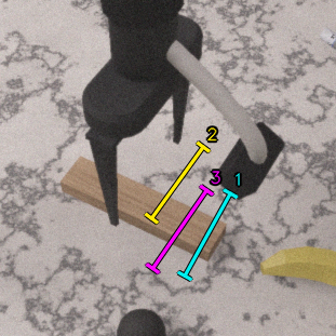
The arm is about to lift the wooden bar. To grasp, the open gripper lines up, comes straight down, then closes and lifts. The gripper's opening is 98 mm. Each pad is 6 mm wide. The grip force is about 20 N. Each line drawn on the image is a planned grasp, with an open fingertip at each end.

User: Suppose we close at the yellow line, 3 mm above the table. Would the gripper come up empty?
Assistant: Yes.
